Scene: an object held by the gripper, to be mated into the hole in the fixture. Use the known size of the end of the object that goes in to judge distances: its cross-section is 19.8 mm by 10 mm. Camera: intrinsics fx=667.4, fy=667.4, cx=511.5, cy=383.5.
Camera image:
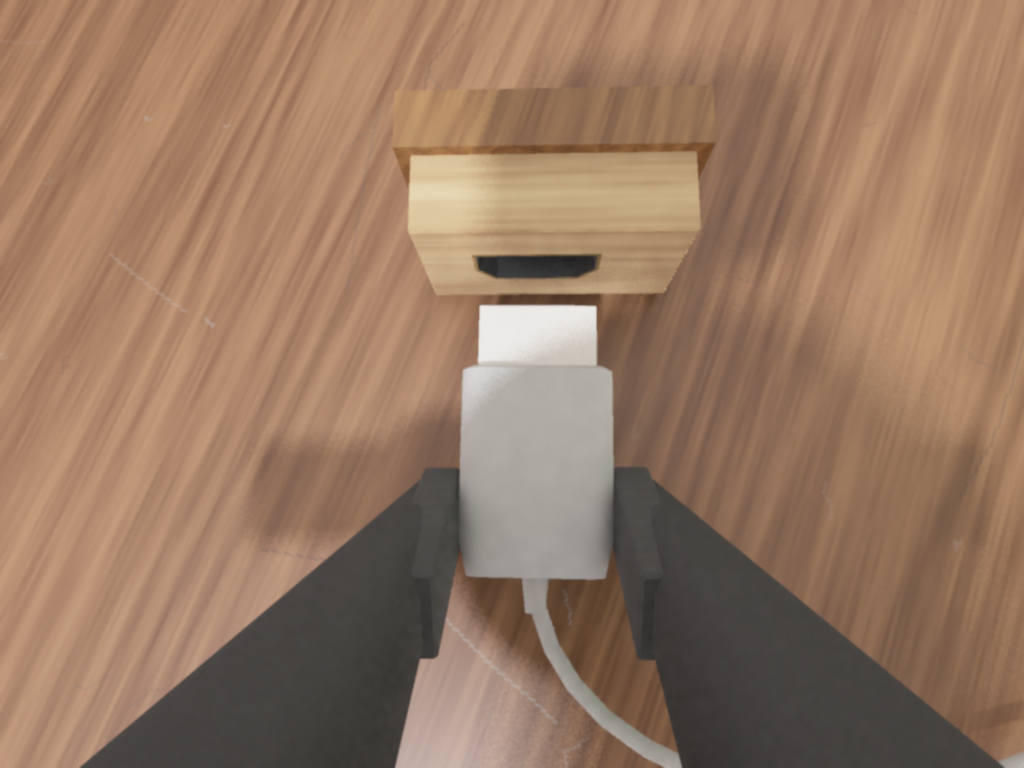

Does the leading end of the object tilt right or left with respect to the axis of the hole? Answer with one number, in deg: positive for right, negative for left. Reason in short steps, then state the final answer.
Leading end at (537, 313)
30 mm back along its center line: (536, 483)
If it were straight, that would be at (538, 483)
The difference has a component of 2.2 px left
At about 5.9 px/mm, that's 2.2 / 5.9 = 0.4 mm
Its rear end leans asin(0.4 / 30) = 1° that way, so its leading end points right
Answer: 1

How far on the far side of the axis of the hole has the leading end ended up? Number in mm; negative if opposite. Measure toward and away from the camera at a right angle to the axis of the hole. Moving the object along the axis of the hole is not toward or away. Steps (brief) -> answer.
Leading end at (537, 313), hole at (536, 267)
Gap along the axis ≈ 6.7 mm
Pushed straight in, it lands at (537, 278)
Its miss has a component of 11.2 px away from the camera
Scale that way ≈ 2.05 px/mm
Offset = 11.2 / 2.05 = 5.5 mm
Answer: 5.5

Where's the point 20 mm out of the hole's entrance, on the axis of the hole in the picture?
(537, 380)

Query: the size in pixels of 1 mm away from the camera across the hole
2.1
